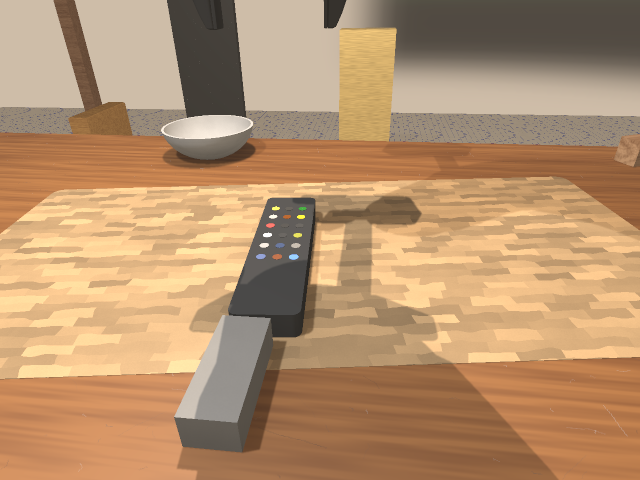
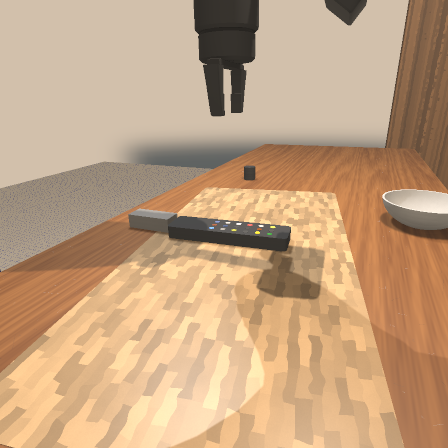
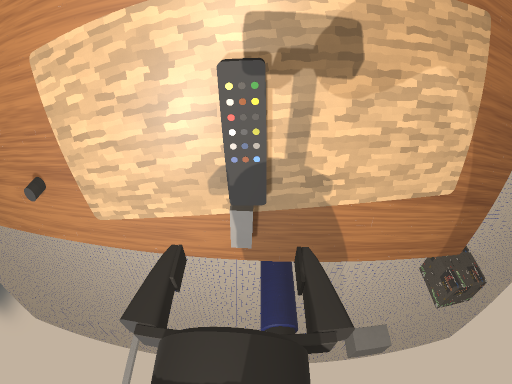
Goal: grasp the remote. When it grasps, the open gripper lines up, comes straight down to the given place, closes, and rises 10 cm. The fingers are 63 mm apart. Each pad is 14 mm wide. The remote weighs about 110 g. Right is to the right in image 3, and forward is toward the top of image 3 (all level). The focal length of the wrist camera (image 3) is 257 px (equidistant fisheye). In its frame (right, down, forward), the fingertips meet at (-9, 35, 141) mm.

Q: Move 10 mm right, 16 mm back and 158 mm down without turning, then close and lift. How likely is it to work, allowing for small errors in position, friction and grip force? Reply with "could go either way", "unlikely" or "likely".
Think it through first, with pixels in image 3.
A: Open fingertips: (228, 148) and (286, 149)
Their height above the table: 7 mm
Way in: a finger hits the remote at (225, 147).
Answer: unlikely

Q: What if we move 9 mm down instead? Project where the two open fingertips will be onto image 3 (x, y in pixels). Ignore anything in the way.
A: (187, 241) and (293, 242)

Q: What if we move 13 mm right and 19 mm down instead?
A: (210, 229) and (312, 230)

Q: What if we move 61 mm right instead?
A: (291, 254) and (391, 249)

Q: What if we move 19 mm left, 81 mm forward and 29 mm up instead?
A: (74, 152) and (266, 145)

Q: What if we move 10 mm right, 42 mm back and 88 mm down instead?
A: (223, 208) and (291, 208)

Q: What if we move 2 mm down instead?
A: (185, 249) and (295, 251)

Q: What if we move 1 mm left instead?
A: (182, 252) and (292, 254)

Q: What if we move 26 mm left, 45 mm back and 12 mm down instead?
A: (167, 275) and (251, 279)
